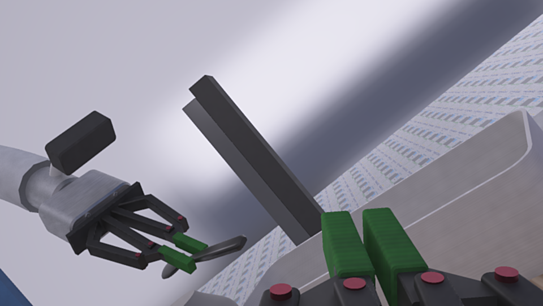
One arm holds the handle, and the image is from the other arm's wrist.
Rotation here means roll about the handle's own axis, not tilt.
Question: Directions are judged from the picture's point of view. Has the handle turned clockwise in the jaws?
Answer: no

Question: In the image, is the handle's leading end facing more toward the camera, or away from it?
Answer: toward

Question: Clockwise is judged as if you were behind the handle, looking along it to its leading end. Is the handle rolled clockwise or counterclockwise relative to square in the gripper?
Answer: clockwise

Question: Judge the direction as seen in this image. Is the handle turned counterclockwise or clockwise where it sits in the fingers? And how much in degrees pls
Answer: counterclockwise, 16°

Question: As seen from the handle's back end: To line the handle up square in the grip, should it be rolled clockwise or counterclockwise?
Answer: counterclockwise
